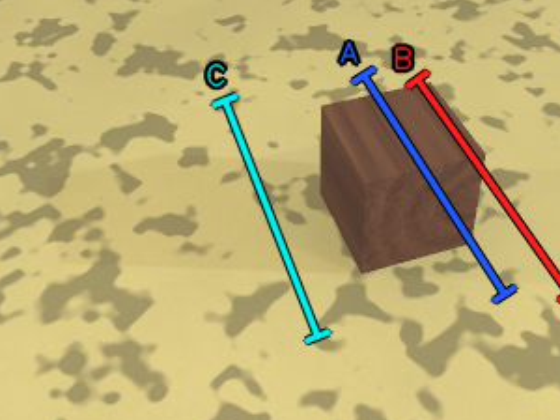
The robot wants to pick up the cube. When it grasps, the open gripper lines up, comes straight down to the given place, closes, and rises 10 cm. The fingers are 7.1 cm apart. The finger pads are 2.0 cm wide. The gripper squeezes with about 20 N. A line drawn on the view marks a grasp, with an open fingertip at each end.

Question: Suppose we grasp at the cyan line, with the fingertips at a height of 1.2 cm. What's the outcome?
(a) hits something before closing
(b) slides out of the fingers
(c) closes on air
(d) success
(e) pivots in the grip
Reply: c
